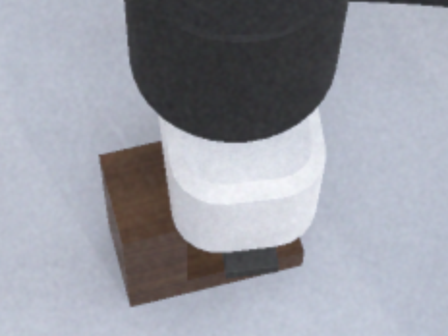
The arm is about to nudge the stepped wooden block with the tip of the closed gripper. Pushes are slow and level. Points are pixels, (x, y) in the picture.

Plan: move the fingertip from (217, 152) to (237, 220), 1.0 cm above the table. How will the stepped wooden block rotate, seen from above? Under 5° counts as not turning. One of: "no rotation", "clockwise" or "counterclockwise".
clockwise
